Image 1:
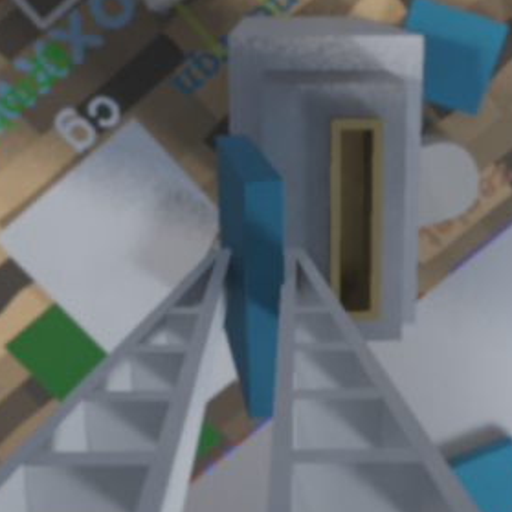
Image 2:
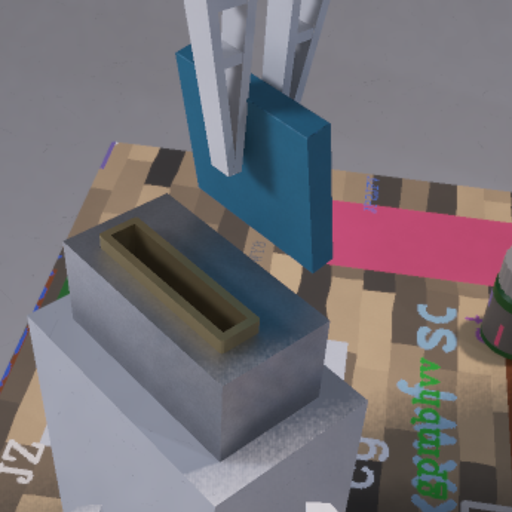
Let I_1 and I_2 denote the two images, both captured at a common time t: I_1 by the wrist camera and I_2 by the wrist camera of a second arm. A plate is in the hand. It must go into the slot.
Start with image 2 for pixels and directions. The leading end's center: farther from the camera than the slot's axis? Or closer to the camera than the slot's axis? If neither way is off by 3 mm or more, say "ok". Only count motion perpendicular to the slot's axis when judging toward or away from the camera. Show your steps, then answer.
Image 2: leading end at (263, 222), slot at (176, 275)
Image 1: leading end at (233, 229), slot at (356, 222)
Let g be the gap along the axis, d the offset away from image 2's camera, and s the offset to the right in image 2
s ≈ 20.5 mm
In image 2 it looks 12.7 mm out along the axis: 0.75 g + 0.66 d - 0.04 s = 12.7
In image 1 it looks -25.8 mm across the axis (right is positive): -0.87 d - 0.49 s = -25.8
Solving: g = 2.1 mm, d = 18.1 mm
=> farther
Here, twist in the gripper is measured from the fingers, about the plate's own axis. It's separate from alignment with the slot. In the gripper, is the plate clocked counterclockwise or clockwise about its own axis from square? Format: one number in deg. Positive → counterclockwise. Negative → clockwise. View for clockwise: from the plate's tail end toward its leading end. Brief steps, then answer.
Across its leading end, its midline runs from (253, 229) to (273, 215)
Square in the fingers, that would run from (253, 229) to (273, 215)
So it's rolled about 0°
=> 0
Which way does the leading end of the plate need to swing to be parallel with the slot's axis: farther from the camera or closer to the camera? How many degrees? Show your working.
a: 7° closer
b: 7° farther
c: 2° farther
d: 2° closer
Leading end at (263, 222)
30 mm back along its center line: (253, 126)
If it were straight, that would be at (270, 115)
The difference has a component of 9.1 px closer to the camera
At about 2.47 px/mm, that's 9.1 / 2.47 = 3.7 mm
Its tail end leans asin(3.7 / 30) = 7° that way, so its leading end points farther from the camera
=> a
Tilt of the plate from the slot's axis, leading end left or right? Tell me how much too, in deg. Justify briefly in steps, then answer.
Leading end at (263, 222)
30 mm back along its center line: (253, 126)
If it were straight, that would be at (270, 115)
The difference has a component of 17.1 px left
At about 4.5 px/mm, that's 17.1 / 4.5 = 3.8 mm
Its tail end leans asin(3.8 / 30) = 7° that way, so its leading end points right
=> right, 7°
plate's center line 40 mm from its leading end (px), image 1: (264, 300)
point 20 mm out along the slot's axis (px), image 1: (367, 253)
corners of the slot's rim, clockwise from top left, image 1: (340, 129), (373, 128), (370, 311), (339, 312)
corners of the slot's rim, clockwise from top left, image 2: (110, 235), (134, 223), (247, 318), (223, 332)
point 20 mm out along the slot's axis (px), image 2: (174, 206)
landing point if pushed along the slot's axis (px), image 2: (262, 229)
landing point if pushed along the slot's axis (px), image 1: (234, 225)
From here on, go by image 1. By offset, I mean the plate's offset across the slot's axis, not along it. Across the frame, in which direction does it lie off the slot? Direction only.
left
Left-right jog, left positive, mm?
-27.2 mm
